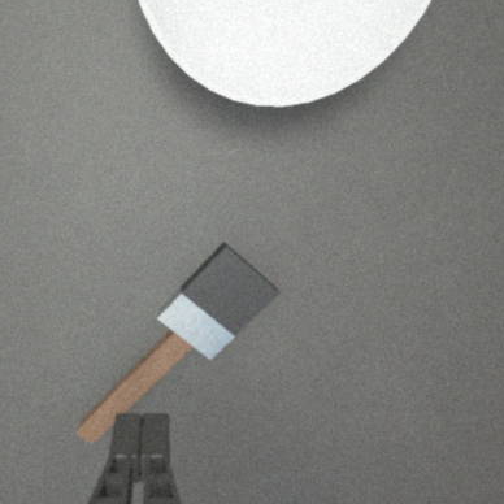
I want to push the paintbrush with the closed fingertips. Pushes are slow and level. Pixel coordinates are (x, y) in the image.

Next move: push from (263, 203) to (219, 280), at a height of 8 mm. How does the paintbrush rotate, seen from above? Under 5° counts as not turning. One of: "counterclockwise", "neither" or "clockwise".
neither
